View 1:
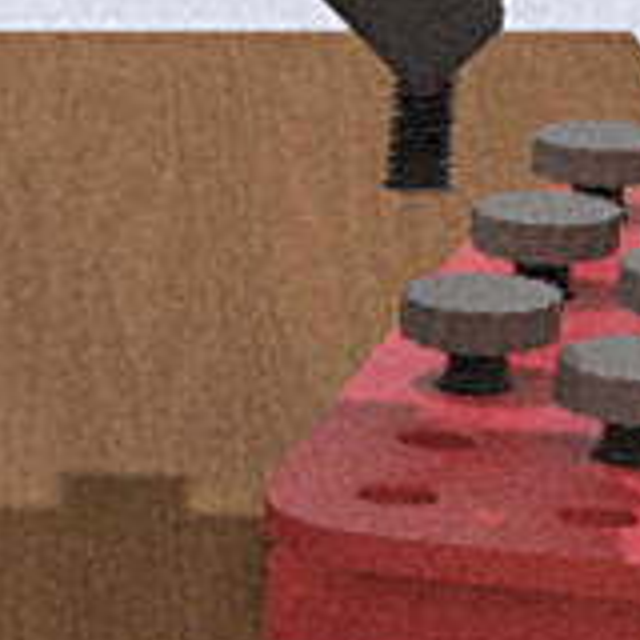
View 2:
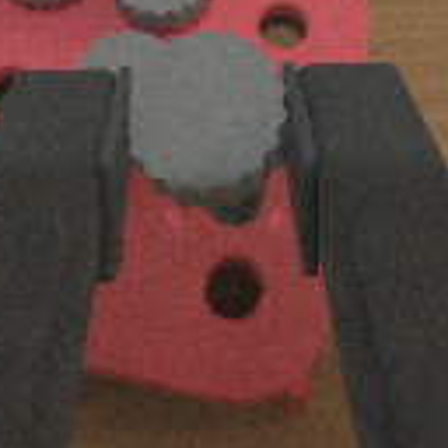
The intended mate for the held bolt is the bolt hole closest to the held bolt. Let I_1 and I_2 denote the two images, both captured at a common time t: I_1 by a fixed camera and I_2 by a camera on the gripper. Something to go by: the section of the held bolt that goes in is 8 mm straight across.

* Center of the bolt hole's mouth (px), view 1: [398, 492]
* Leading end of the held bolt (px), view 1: [418, 191]
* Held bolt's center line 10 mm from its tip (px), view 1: [423, 98]
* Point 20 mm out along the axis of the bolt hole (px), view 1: [410, 321]
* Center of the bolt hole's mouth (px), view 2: [232, 286]
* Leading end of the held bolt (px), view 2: [235, 197]
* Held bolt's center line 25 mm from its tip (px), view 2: [206, 113]
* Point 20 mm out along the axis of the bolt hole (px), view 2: [234, 237]
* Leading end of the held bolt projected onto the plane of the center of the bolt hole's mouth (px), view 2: [233, 287]
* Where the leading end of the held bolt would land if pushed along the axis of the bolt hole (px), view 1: [395, 492]
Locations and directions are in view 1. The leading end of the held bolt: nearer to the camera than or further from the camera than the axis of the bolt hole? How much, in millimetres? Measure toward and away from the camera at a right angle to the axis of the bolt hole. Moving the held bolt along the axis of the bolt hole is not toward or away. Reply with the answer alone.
Nearer, 0.1 mm
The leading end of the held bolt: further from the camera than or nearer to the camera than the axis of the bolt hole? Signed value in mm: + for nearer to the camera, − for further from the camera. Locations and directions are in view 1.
0.1
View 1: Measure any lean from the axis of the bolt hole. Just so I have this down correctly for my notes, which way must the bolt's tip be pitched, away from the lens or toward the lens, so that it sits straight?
Away
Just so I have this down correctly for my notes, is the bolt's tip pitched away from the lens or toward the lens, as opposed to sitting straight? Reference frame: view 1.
Toward
